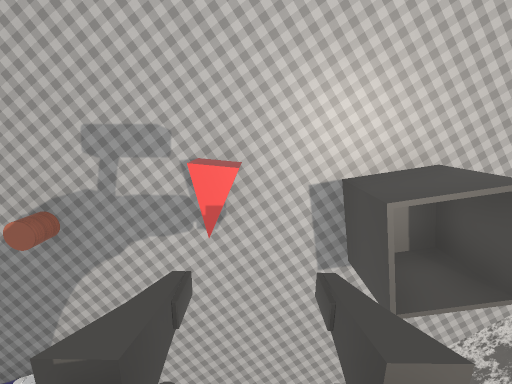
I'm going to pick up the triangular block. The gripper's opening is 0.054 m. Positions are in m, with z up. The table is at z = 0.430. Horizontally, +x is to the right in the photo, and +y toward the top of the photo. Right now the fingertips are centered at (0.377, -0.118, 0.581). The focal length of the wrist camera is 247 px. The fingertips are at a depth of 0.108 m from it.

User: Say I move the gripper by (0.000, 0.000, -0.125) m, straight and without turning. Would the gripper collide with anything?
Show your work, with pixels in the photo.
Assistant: Path of the gripper's tip: (253, 283) to (255, 203)
Height above the table: 0.151 m to 0.026 m
After 0.110 m, a finger hits the triangular block at (223, 201).
Answer: Yes

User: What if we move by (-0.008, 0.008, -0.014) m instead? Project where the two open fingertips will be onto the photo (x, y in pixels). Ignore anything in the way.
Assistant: (181, 251) and (292, 252)

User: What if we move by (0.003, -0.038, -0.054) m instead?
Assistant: (220, 285) and (299, 286)
